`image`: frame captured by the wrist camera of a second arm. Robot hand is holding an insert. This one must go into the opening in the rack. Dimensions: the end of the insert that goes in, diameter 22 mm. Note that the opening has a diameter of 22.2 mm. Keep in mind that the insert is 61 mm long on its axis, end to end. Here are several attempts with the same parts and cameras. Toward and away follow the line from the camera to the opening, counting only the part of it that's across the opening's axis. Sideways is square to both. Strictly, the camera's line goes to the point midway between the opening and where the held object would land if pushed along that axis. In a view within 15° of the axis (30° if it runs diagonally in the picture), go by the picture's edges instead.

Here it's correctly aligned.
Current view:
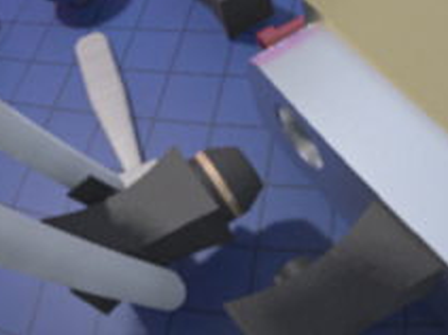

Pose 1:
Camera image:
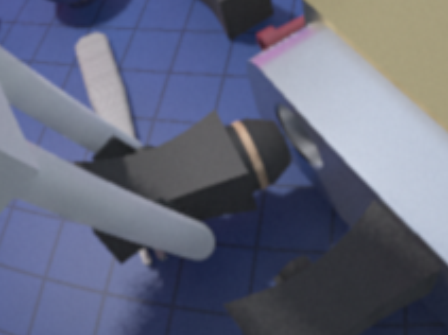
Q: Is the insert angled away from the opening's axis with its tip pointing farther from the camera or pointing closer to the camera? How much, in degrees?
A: Closer, 2°
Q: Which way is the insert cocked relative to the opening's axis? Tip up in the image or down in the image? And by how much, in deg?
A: Down, 9°
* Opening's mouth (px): (297, 136)
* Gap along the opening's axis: 4.0 mm

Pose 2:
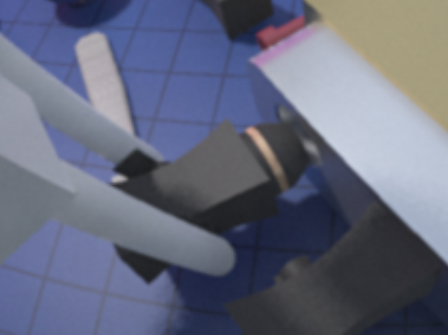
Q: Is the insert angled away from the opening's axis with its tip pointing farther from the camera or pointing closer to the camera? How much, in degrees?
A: Closer, 1°
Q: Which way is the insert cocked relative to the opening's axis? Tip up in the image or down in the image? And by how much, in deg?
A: Down, 3°
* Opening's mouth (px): (297, 136)
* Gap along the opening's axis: 1.0 mm

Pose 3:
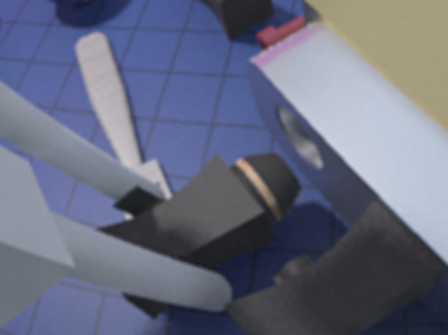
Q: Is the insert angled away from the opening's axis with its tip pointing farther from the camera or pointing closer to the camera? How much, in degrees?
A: Farther, 1°
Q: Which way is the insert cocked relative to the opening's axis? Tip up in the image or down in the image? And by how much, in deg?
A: Up, 1°
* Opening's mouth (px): (297, 136)
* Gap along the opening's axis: 7.4 mm

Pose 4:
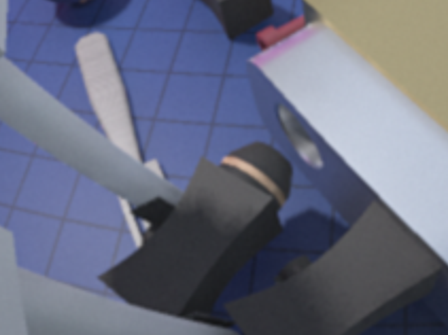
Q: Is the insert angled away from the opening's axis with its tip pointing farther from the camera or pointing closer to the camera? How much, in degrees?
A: Farther, 11°
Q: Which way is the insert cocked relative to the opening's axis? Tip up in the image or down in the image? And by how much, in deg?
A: Up, 18°
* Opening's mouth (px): (297, 136)
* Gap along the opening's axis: 9.4 mm

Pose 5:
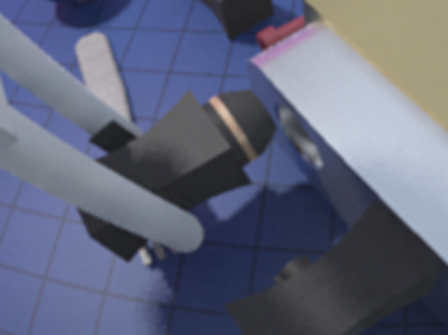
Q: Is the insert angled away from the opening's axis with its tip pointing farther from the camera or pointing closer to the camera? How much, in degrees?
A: Closer, 5°
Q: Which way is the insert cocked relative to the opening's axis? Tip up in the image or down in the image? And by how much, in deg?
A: Up, 2°
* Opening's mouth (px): (297, 136)
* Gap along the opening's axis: 4.6 mm
